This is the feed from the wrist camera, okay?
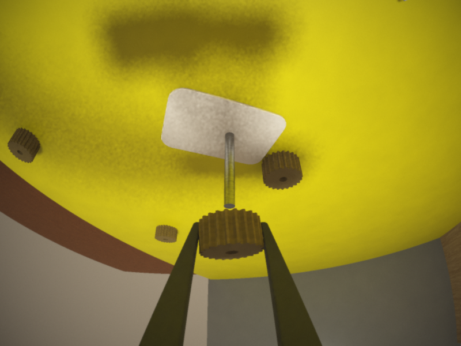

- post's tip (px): (229, 206)
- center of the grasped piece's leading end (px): (229, 221)
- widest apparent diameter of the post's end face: 11 px
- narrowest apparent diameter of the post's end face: 5 px
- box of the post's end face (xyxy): [223, 203, 235, 208]
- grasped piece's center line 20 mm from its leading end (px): (231, 251)
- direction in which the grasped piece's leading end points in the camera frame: [-0.08, -0.82, 0.57]
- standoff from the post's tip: 14 mm
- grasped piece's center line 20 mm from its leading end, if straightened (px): (229, 251)
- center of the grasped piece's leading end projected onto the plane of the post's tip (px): (229, 203)
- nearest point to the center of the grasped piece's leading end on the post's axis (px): (229, 224)
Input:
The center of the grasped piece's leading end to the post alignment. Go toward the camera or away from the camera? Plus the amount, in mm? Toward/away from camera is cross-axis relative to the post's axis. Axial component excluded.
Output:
away, 4 mm
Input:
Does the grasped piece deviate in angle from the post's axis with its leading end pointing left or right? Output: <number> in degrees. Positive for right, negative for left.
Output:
-5
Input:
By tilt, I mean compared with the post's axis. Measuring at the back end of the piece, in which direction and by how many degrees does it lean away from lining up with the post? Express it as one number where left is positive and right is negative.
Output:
-5°
